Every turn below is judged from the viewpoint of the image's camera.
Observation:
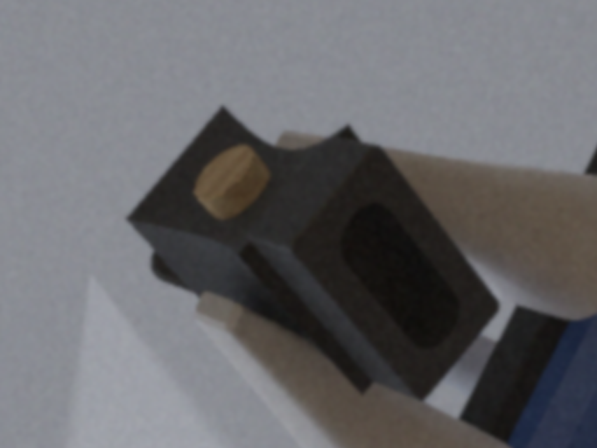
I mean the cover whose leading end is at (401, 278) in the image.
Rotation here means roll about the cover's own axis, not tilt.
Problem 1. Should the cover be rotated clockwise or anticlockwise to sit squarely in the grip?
anticlockwise

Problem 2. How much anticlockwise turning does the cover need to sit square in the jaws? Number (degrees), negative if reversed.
16.6

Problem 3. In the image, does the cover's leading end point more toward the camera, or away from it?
toward
